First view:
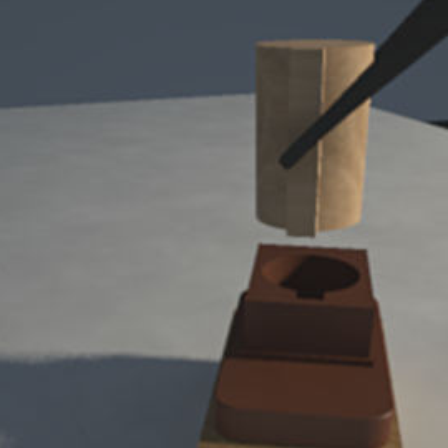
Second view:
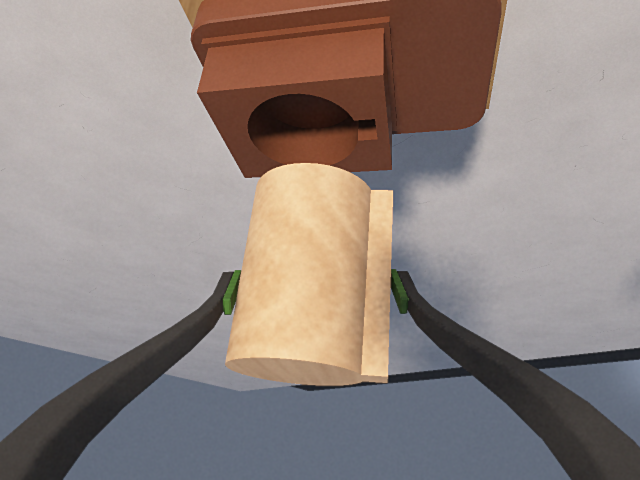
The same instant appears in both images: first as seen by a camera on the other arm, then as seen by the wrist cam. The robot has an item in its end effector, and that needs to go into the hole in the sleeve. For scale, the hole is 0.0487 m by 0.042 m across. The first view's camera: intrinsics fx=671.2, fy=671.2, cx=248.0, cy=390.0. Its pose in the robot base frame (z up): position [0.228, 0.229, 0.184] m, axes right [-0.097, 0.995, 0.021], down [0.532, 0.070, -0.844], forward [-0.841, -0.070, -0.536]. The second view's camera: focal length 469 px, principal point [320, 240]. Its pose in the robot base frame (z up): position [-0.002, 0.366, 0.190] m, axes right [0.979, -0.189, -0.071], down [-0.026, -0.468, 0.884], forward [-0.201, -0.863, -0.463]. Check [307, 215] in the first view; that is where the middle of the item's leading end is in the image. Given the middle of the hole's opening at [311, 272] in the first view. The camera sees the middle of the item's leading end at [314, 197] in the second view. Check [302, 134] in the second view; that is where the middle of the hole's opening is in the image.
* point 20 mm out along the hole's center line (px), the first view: [314, 226]
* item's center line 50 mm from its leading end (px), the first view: [313, 78]
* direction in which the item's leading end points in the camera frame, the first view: [0.01, 0.86, 0.51]
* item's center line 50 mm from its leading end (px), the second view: [299, 335]
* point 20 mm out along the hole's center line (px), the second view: [298, 178]
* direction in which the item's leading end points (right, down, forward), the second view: [0.09, -0.90, 0.43]
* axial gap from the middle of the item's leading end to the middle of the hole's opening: 26.4 mm
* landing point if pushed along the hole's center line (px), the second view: [319, 139]
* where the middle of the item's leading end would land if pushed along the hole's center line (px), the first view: [303, 277]
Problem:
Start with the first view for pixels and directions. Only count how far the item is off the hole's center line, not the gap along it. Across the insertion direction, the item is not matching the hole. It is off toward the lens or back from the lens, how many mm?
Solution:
Toward the lens, 6.0 mm.
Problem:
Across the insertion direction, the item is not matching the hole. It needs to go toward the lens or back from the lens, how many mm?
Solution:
Back from the lens, 6.0 mm.
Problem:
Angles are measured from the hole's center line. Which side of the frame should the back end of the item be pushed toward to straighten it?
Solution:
Right
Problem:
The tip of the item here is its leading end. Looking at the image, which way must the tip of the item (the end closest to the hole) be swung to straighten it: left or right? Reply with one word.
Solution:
left
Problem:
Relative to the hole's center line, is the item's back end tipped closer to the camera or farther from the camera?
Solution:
farther
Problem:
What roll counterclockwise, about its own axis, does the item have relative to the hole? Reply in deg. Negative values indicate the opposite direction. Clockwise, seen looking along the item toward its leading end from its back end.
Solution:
-4
